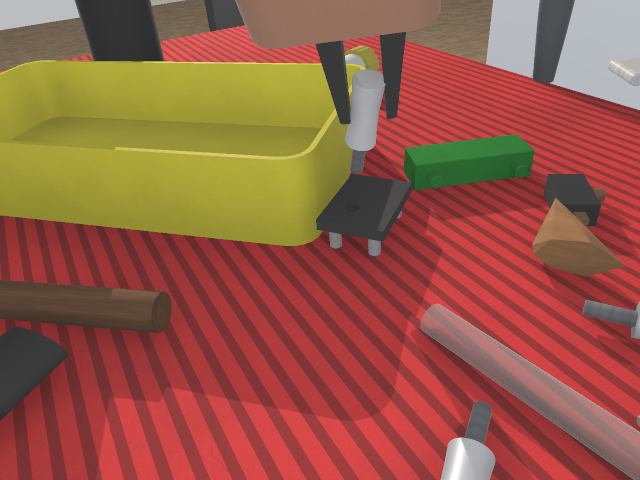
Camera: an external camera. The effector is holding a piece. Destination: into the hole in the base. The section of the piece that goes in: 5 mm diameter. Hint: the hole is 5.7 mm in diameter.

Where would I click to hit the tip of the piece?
(356,170)

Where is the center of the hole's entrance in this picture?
(352,208)

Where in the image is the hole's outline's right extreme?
(359,207)

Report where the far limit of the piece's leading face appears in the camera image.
(356,165)

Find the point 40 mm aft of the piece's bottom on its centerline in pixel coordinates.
(369,81)

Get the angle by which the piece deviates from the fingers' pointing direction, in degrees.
27°

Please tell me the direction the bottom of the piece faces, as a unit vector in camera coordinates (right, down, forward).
[-0.06, 0.64, 0.77]

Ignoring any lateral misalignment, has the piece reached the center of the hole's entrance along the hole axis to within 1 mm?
No

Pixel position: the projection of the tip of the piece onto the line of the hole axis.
(351,176)

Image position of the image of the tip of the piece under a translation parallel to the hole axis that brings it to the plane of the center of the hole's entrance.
(357,200)

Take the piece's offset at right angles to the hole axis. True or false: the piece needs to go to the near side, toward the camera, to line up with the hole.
True

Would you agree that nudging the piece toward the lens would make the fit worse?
No

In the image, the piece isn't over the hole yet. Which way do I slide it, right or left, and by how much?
Left, 1.9 mm

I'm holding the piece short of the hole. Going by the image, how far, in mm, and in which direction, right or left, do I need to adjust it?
1.9 mm, left

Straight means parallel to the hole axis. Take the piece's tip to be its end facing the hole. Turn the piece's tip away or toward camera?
toward

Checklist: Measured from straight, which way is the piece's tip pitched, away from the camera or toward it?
The tip is pitched 15° away from the camera.
